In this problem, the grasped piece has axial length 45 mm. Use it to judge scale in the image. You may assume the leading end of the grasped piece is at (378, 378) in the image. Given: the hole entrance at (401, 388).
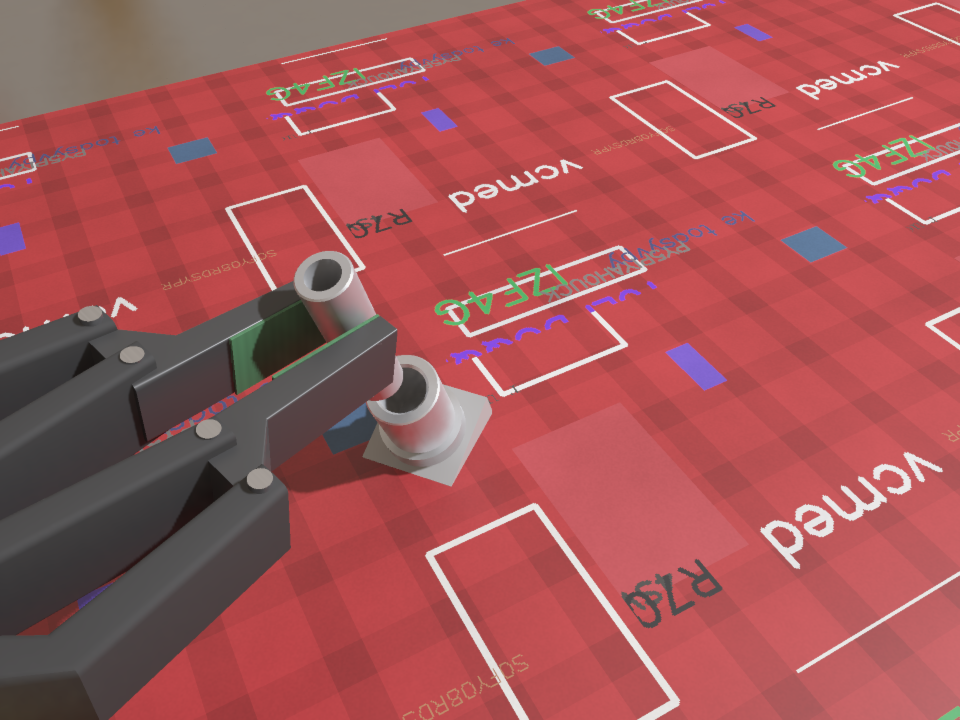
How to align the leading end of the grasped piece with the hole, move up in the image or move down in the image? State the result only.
Up

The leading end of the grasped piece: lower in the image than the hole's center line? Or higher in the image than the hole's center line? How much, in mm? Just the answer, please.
1.1 mm lower

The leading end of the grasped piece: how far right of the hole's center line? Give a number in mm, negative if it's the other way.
-3.6

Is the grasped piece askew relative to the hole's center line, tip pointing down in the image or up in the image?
Down

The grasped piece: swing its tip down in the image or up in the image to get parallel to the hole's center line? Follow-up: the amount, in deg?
4° up

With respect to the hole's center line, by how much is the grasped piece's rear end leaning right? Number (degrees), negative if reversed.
0

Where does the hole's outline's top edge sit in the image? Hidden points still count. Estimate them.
(402, 366)

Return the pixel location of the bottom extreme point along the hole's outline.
(400, 412)

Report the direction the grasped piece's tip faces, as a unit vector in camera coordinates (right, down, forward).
[0.15, 0.49, 0.86]

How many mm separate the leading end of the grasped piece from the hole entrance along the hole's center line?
9.8 mm

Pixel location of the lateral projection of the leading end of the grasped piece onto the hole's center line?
(392, 373)

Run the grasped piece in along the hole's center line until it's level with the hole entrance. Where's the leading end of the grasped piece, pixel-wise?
(388, 393)
